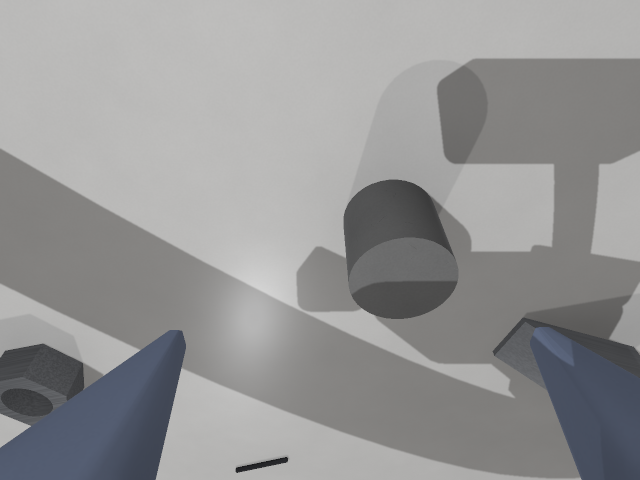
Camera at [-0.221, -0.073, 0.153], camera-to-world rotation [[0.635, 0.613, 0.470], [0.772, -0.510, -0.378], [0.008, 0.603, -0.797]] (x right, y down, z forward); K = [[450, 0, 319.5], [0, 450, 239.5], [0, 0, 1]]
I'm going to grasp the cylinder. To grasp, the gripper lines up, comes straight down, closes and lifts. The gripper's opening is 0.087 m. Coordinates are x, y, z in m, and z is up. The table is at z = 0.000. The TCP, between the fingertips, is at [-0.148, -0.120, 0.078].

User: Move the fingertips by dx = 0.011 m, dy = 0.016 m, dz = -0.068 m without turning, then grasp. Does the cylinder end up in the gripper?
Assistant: No

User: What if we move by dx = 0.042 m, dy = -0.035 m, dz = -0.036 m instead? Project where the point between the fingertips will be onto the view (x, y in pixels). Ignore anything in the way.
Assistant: [343, 358]
